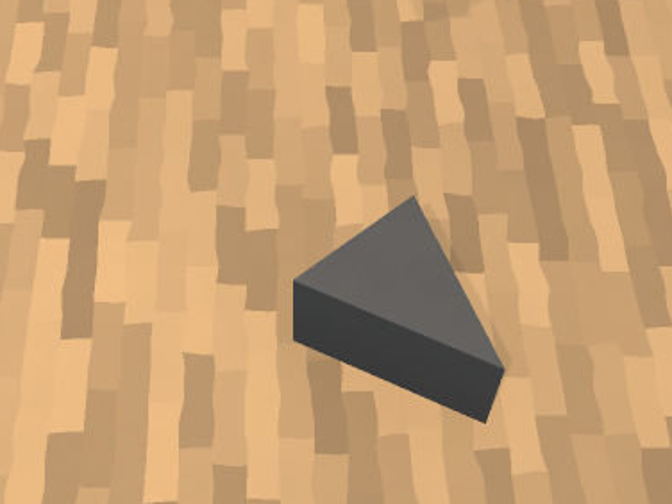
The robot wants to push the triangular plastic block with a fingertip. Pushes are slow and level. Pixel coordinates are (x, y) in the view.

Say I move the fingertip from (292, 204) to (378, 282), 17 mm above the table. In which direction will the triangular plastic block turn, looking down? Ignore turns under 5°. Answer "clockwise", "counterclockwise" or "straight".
straight
